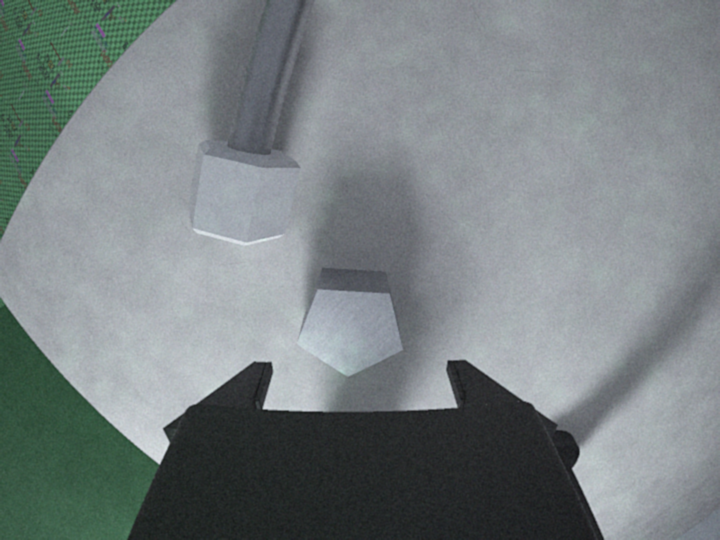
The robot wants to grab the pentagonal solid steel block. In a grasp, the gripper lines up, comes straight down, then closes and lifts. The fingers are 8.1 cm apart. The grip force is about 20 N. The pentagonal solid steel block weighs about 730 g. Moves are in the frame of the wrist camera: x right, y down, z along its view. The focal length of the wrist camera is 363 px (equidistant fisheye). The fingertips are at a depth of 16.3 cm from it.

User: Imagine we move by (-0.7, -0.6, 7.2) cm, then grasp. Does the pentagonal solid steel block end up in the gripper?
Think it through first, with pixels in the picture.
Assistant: Open fingertips: (288, 329) and (411, 329)
Their height above the table: 1.8 cm
Way in: clear.
The fingers overlap it by 1.4 cm from their tips.
Width at the pads: 6.5 cm
Once gripped, the pads press on it about 5° from head-on.
Weight: about 730 g
Center of mass: (351, 319), 0.7 cm horizontally from the middle of where it's gripped
The pads can hold that.
Answer: Yes
